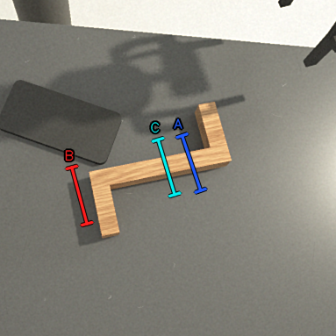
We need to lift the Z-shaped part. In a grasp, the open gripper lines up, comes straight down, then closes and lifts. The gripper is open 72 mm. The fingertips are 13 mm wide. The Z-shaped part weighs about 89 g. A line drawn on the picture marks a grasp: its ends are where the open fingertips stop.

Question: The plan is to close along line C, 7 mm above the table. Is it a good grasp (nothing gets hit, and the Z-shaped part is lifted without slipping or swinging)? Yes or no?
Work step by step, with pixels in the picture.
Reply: Open fingertips: (158, 139) and (174, 194)
Way in: clear.
The fingers overlap it by 18 mm from their tips.
Width at the pads: 20 mm
Once gripped, the pads press on it head-on.
Weight: about 89 g
Center of mass: (159, 168), 10 mm horizontally from the middle of where it's gripped
The pads can hold that.
Answer: Yes
